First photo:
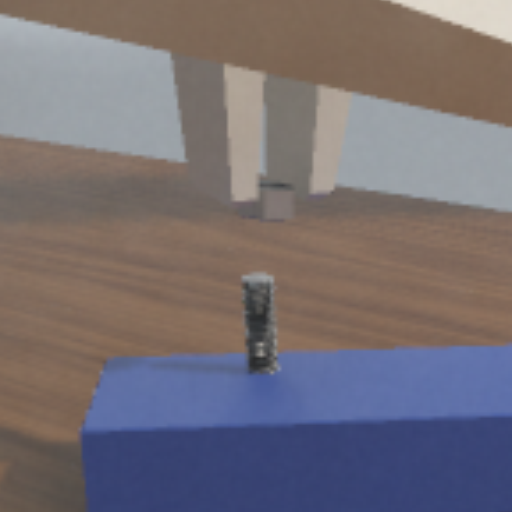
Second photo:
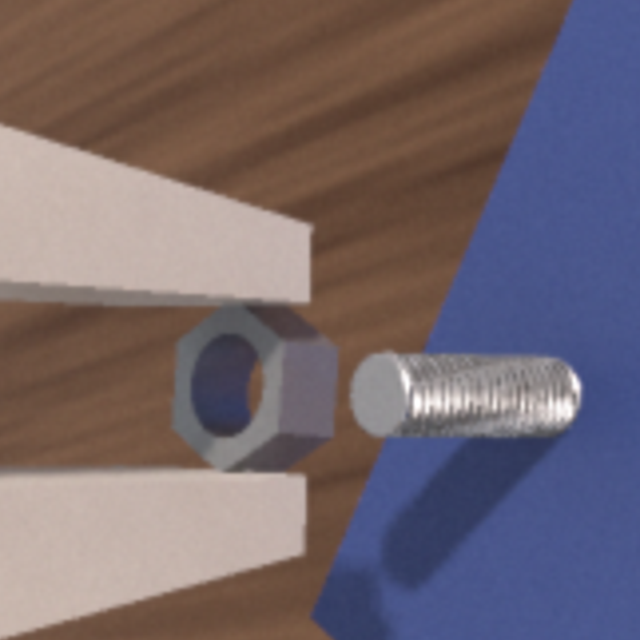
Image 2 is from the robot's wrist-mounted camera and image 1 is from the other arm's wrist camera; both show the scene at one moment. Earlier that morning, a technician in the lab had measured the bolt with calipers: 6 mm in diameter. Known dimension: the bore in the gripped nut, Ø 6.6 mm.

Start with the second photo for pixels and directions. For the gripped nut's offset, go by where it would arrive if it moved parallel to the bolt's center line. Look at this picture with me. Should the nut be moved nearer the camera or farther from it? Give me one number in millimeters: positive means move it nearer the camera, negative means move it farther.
-3.5 mm
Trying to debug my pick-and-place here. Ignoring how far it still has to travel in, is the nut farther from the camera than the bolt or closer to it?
Closer
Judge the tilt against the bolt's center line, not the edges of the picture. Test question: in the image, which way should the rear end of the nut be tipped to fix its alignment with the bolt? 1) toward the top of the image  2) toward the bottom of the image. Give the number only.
2
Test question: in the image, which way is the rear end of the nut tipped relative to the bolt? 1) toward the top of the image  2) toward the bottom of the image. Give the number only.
1
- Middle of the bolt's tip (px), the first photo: (257, 277)
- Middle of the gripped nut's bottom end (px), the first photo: (264, 214)
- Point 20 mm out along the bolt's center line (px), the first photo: (251, 164)
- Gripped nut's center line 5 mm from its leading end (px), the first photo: (265, 186)
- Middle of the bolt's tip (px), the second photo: (378, 394)
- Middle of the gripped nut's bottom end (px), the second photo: (284, 391)
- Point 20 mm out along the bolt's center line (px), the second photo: (147, 391)
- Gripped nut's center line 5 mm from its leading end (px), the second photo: (227, 385)
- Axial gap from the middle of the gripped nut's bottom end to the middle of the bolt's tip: 11.7 mm
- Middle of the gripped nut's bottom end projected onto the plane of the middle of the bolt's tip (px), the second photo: (415, 393)
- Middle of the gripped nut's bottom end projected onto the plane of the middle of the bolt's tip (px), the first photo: (268, 280)
